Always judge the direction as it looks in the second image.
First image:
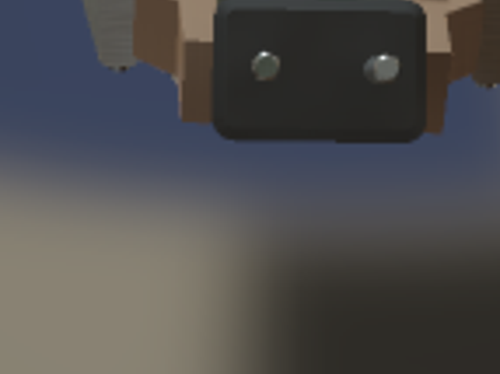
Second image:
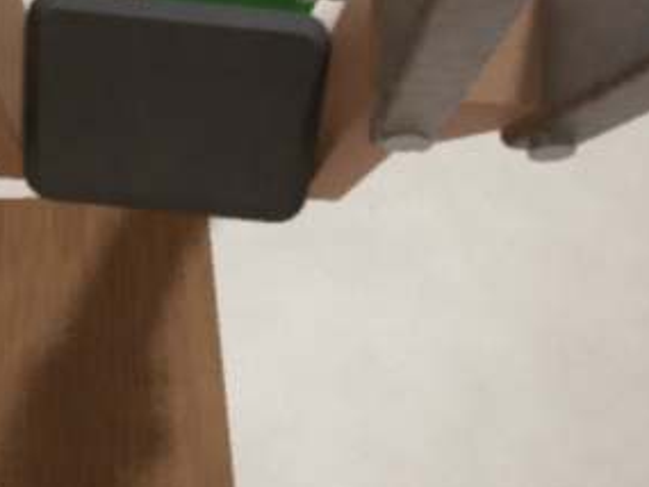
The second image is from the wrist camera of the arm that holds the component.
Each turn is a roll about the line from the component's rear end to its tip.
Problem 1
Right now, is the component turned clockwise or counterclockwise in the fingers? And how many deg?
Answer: Clockwise, 2 degrees
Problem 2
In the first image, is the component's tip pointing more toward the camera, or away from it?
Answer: Toward
